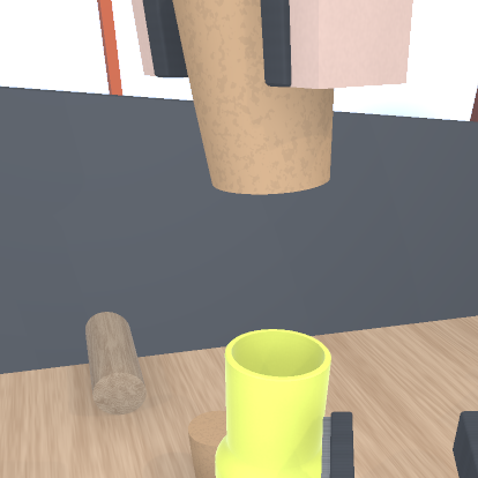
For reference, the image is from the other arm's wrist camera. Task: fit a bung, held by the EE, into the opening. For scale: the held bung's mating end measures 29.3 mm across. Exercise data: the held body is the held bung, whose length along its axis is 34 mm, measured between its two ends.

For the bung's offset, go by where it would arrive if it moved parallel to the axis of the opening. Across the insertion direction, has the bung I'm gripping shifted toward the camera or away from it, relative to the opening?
It has shifted toward the camera.

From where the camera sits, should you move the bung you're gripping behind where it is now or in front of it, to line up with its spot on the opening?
Behind

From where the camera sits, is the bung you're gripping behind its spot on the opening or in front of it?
In front

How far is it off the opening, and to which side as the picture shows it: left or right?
3.7 mm to the left

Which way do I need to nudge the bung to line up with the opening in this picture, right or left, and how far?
Right, 3.7 mm

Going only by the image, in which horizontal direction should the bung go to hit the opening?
Rightward

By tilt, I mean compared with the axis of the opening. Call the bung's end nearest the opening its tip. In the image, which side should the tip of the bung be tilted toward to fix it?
Left
